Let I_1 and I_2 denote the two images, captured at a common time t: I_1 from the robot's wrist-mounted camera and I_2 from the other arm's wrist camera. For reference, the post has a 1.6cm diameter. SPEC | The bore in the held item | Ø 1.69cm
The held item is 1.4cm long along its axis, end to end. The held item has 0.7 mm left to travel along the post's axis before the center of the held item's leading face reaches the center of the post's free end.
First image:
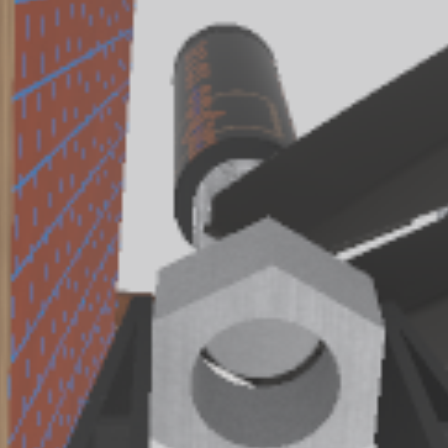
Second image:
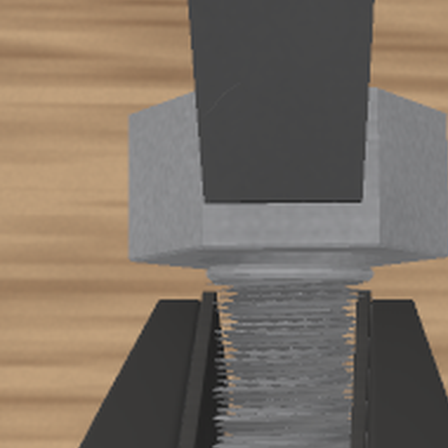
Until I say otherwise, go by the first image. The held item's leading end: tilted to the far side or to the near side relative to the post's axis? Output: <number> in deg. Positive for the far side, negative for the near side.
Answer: -0.7
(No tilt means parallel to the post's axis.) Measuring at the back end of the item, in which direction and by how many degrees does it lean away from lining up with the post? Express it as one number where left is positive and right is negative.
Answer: +2.1°
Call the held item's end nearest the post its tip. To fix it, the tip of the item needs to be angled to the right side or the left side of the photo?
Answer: It needs to be angled to the left side.
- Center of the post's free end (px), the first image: (261, 324)
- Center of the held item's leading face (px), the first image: (261, 327)
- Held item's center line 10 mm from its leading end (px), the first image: (264, 368)
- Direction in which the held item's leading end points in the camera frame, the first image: [-0.02, -0.36, 0.93]
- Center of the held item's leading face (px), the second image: (290, 259)
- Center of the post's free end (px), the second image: (290, 267)
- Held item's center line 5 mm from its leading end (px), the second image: (290, 205)
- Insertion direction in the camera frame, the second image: [0.00, 1.00, -0.08]
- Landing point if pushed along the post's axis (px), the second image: (290, 267)
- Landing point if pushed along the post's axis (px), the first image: (261, 324)
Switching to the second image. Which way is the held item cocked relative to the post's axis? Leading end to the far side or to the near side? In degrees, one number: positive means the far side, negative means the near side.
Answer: -2.0
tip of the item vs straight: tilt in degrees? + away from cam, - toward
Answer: -2.0°
